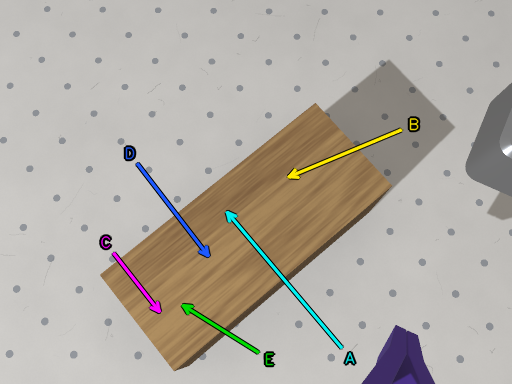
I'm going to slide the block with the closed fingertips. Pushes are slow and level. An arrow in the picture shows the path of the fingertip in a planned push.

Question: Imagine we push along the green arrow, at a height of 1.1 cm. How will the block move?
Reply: It slides, and turns clockwise by about 25° (seen from above).
